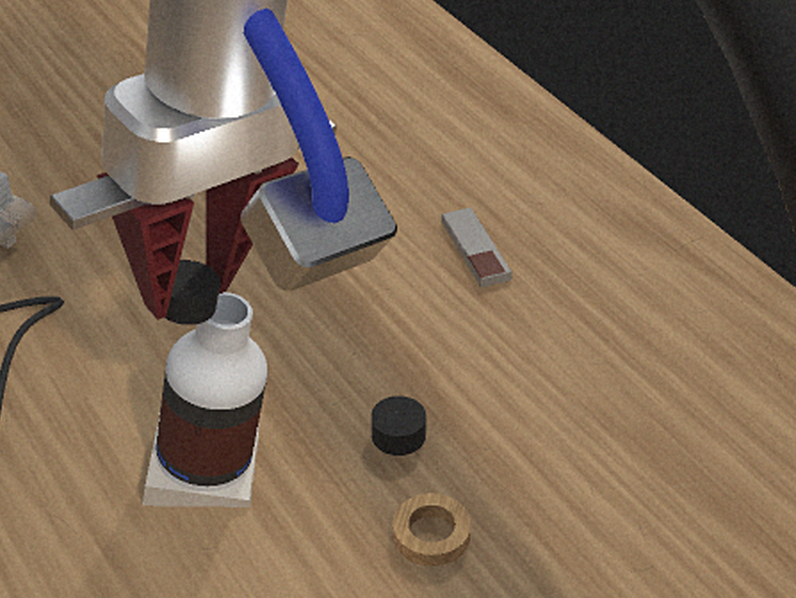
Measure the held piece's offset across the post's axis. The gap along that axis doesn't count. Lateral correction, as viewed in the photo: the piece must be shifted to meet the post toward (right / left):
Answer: Right

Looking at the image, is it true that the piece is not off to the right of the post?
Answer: Yes
